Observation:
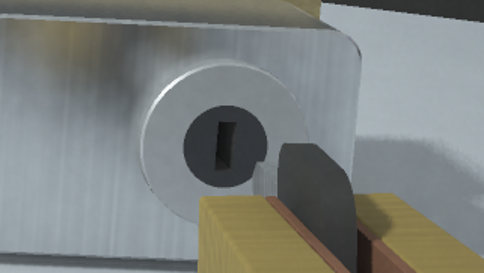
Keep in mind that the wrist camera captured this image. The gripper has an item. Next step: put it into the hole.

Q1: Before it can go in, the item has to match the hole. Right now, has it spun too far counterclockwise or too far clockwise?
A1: counterclockwise
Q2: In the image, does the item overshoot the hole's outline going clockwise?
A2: No.
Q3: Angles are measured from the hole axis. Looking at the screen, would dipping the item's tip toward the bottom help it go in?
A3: No
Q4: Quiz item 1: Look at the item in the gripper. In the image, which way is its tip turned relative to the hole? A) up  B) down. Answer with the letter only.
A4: B
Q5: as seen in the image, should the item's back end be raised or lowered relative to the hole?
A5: it should be lowered.
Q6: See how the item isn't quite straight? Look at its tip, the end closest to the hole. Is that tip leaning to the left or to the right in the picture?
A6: Right
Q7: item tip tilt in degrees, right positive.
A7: 8
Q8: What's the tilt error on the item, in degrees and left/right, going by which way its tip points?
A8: 8° right
